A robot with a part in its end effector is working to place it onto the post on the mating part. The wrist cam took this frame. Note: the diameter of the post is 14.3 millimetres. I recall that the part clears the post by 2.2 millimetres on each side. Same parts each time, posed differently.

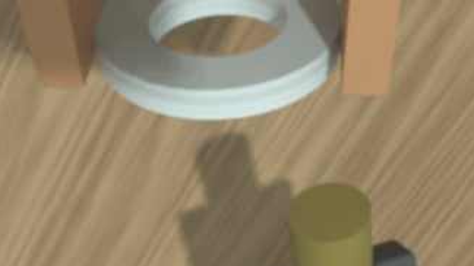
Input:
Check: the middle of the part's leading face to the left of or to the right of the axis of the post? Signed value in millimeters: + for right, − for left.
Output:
-13
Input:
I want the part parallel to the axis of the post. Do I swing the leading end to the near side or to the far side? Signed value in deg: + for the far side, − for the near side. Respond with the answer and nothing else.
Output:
+3
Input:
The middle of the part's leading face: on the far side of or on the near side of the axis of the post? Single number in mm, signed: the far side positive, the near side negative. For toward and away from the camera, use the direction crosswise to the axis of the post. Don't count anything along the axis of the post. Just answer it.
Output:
+3
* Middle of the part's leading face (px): (220, 49)
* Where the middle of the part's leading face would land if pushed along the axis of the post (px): (250, 210)

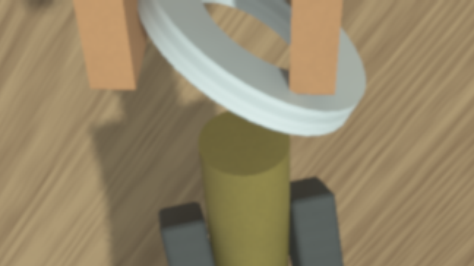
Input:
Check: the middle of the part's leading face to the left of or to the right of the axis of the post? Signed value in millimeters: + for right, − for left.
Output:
+1
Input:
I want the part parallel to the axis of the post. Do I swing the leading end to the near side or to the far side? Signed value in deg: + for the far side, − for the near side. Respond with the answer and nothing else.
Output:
+7
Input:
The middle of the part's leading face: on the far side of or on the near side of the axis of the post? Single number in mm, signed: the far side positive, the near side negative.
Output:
+3
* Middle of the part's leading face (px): (248, 49)
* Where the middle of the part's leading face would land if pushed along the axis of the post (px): (251, 128)

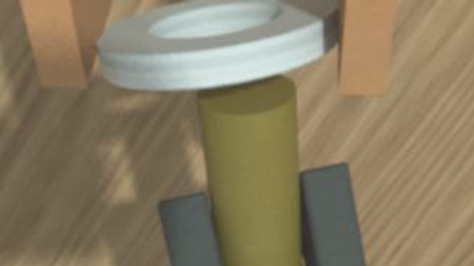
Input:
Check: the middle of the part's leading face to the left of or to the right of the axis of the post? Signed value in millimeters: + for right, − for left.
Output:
-3
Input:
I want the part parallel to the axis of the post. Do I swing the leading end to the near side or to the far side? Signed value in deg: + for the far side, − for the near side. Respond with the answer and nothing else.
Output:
+9
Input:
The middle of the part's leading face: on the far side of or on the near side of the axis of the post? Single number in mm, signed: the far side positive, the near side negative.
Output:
+2
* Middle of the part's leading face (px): (220, 53)
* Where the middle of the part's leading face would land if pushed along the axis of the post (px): (224, 87)

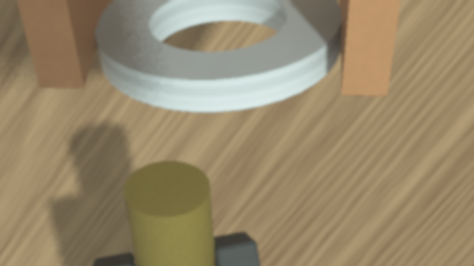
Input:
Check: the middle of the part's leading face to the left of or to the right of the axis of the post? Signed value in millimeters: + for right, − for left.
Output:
+10
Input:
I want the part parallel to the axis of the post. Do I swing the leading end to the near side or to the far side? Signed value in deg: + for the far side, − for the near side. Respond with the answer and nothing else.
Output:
+5
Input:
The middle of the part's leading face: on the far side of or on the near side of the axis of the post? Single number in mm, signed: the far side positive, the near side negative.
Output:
-1
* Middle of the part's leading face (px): (221, 50)
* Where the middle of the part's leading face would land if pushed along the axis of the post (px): (227, 189)

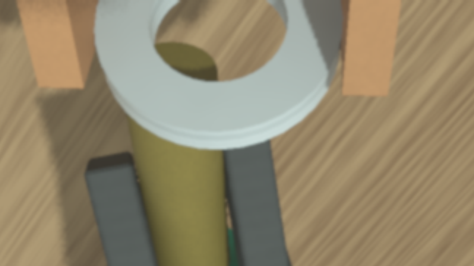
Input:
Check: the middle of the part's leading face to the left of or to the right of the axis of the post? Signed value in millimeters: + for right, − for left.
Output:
+8
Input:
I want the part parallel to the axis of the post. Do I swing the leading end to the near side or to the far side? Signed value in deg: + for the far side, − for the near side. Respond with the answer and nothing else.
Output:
-15
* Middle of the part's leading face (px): (220, 43)
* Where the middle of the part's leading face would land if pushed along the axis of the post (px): (222, 73)

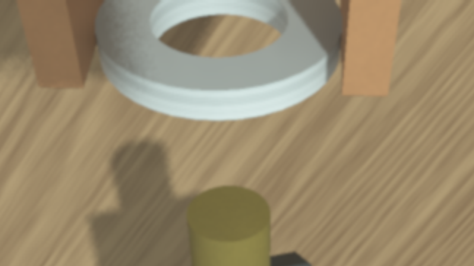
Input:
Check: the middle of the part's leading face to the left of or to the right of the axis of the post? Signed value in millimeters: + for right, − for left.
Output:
0
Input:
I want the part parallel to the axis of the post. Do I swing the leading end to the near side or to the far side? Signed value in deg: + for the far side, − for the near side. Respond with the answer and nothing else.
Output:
0
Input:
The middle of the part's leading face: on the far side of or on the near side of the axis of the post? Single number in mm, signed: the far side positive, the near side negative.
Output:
0
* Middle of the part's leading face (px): (220, 49)
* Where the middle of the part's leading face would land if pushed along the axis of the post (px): (228, 212)

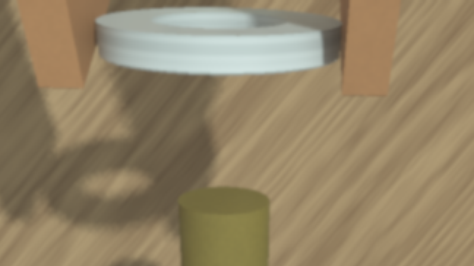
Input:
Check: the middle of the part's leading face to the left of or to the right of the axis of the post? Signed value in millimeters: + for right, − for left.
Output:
0
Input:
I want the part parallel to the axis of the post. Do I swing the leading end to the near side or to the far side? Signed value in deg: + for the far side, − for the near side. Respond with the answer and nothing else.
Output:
0
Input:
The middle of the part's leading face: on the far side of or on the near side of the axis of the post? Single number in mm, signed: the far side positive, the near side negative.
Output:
-2
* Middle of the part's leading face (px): (220, 54)
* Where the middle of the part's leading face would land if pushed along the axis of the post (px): (222, 203)

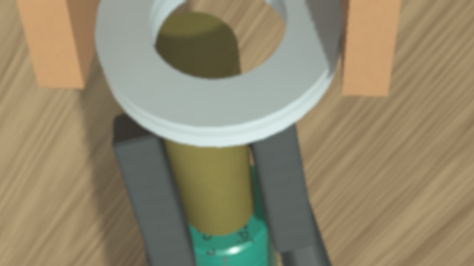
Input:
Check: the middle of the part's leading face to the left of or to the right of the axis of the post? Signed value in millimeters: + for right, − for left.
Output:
+5
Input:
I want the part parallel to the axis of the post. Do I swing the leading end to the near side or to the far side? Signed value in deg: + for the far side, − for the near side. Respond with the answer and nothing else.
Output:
0
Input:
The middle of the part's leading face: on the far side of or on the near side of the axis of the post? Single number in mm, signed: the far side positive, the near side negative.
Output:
-4
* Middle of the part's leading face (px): (221, 44)
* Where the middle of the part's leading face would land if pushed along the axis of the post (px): (224, 66)
